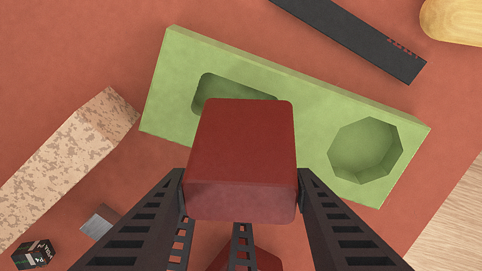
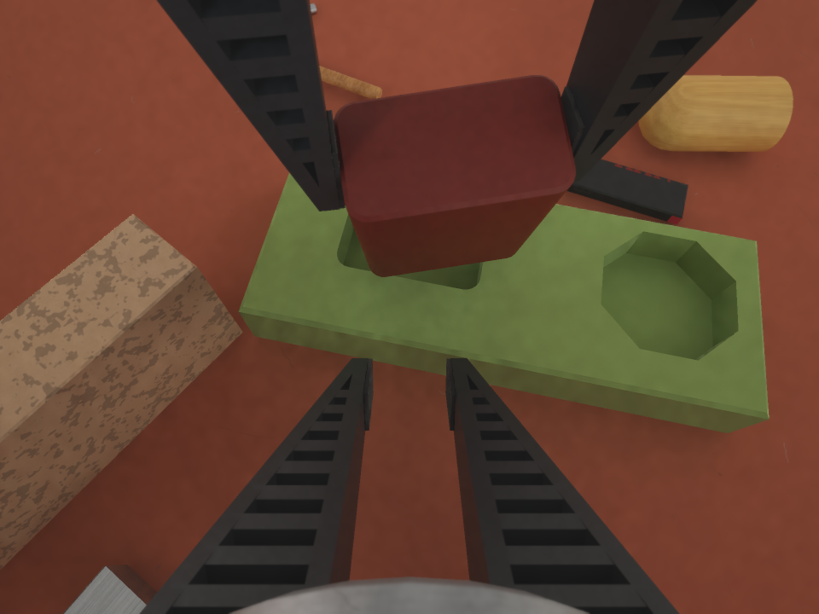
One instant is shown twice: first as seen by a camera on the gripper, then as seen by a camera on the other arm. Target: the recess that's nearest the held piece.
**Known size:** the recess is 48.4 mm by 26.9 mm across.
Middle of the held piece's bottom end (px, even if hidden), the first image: x=248, y=117
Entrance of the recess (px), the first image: x=235, y=105
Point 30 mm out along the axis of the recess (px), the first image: x=234, y=124
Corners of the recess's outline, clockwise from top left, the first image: x=202, y=69, x=282, y=99, x=264, y=138, x=188, y=112
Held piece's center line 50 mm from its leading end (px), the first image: x=241, y=185
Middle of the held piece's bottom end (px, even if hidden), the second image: x=439, y=228
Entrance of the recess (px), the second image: x=413, y=243
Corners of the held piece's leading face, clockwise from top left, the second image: x=362, y=202, x=503, y=181, x=517, y=254, x=373, y=276
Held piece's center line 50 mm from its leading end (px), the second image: x=450, y=166
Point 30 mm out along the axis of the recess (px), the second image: x=416, y=189
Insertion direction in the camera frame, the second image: [-0.03, 0.41, 0.91]
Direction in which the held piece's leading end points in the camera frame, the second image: [0.01, 0.13, 0.99]
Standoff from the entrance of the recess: 1.23 cm
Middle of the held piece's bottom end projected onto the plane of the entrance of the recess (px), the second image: x=436, y=248
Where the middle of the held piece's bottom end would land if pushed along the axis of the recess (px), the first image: x=247, y=110
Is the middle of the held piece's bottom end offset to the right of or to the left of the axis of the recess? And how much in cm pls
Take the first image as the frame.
Right, 0.75 cm
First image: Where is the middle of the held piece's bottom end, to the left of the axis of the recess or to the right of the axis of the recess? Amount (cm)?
Right, 0.75 cm
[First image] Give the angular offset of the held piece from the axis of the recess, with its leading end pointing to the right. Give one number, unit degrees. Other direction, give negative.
+4
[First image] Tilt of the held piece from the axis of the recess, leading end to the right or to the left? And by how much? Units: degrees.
Right, 4°
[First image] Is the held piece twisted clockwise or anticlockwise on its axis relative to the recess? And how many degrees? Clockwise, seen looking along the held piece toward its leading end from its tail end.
Anticlockwise, 21°
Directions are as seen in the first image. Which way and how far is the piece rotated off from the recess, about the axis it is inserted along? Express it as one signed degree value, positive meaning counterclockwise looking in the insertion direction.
+21°
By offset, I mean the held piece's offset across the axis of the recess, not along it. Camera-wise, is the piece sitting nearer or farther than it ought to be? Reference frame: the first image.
farther
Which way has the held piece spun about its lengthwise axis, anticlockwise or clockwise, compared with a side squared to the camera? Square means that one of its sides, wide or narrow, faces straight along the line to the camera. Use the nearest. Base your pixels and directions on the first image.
Anticlockwise
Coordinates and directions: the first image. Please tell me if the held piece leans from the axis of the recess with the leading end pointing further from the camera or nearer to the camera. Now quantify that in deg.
Nearer, 16°
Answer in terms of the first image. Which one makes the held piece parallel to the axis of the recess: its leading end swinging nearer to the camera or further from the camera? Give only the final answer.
Further
